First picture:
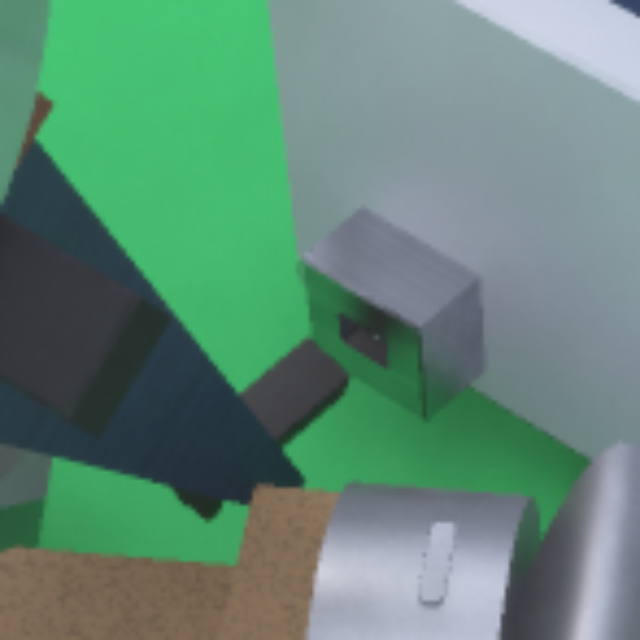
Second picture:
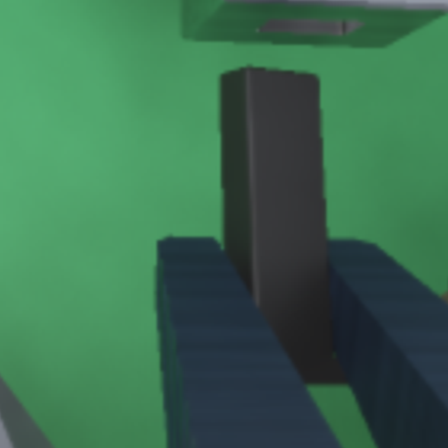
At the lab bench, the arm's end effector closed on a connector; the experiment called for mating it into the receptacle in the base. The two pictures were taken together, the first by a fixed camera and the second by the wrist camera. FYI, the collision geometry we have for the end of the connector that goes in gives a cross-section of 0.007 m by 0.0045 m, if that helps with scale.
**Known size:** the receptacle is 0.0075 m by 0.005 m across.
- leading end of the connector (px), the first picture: (327, 364)
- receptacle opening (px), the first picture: (363, 341)
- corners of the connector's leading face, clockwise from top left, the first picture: (308, 334), (352, 375), (346, 395), (301, 354)
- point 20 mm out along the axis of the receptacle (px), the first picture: (242, 443)
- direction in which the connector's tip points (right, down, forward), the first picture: [0.66, -0.63, 0.41]
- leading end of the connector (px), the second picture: (268, 73)
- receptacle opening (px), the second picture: (309, 26)
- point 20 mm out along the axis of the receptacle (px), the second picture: (323, 285)
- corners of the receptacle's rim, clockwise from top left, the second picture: (255, 31), (271, 18), (367, 21), (346, 34)
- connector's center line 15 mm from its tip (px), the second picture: (275, 263)
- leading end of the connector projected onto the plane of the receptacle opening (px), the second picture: (266, 32)
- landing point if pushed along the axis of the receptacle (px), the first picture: (347, 347)
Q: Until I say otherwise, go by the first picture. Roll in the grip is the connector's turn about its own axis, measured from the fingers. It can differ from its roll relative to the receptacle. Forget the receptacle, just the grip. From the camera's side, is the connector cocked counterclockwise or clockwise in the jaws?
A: clockwise
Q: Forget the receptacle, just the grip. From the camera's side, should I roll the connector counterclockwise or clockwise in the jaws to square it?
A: counterclockwise
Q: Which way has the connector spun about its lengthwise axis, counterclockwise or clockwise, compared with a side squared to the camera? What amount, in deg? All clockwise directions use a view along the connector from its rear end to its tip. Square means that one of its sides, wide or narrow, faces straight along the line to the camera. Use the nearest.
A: Hard to tell from this view: probably between 3° clockwise and 30° counterclockwise. A closer look or another angle would help.
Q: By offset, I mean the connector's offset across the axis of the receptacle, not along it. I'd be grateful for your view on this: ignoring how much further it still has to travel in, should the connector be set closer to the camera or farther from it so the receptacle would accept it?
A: closer
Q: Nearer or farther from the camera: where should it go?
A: nearer
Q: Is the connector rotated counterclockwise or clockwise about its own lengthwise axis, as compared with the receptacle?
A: clockwise
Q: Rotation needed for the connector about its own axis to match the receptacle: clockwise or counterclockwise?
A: counterclockwise
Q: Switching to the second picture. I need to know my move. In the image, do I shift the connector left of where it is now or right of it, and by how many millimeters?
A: Right of it, 3.4 mm
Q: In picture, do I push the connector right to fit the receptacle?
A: Yes
